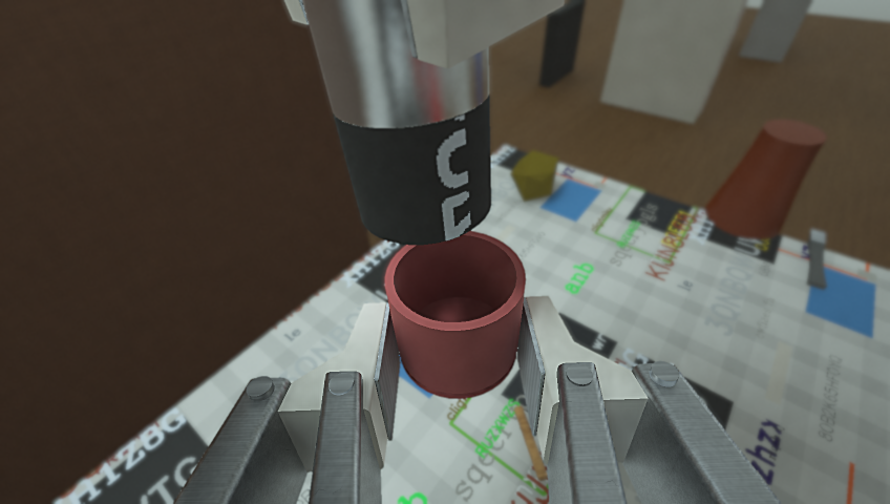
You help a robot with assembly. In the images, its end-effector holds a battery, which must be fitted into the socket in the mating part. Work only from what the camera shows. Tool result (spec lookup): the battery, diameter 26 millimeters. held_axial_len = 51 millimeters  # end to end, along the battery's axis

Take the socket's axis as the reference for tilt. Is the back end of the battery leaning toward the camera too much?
No
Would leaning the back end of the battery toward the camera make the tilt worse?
No
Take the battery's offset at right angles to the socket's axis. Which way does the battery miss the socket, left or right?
left
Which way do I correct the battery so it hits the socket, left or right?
right
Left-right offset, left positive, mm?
5 mm
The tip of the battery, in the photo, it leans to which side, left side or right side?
right
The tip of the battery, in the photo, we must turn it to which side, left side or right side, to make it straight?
left
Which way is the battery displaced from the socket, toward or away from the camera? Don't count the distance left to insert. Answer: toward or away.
away
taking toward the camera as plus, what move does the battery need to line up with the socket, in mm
+3 mm
